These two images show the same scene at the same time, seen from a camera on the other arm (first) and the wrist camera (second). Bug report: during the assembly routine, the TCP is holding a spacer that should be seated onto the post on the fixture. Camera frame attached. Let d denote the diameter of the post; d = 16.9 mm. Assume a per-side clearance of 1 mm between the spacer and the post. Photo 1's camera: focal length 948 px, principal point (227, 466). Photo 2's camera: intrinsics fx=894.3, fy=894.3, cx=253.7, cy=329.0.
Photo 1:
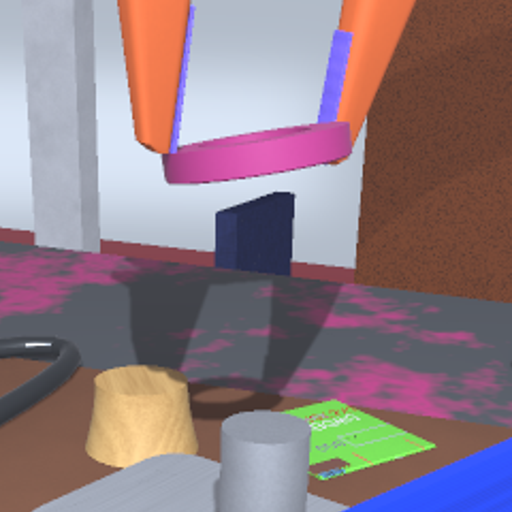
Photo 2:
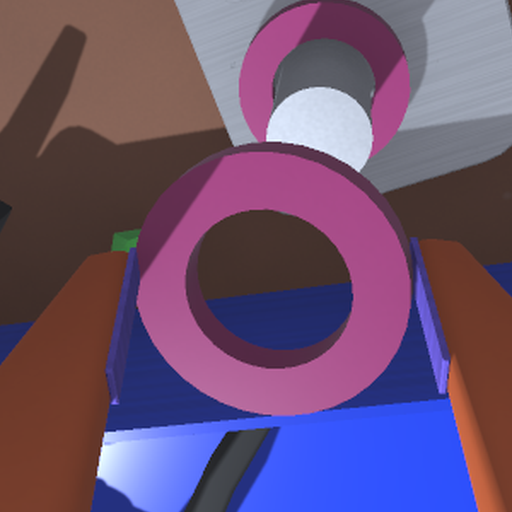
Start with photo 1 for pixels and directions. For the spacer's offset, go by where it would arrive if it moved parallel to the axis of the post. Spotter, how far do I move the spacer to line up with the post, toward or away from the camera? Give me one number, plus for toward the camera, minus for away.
-1.3 mm

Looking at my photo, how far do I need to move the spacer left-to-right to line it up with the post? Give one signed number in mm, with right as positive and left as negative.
+3.3 mm

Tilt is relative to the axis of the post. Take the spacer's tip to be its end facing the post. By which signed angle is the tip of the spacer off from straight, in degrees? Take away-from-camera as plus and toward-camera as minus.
-1.7°

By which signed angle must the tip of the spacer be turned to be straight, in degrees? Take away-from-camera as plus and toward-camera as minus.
+1.7°

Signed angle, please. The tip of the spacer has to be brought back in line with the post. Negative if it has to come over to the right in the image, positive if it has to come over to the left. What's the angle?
10.2°

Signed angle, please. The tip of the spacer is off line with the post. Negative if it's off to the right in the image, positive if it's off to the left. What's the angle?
-10.2°

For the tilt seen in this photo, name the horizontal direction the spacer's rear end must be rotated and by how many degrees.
Right, 10.2°
